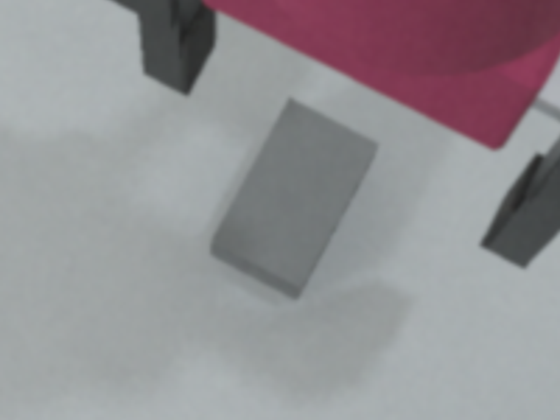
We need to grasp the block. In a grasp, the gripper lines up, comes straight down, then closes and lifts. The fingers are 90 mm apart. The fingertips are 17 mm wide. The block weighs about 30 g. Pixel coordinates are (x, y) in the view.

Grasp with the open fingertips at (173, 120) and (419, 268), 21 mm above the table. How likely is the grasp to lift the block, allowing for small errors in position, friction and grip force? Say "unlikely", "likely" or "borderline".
borderline
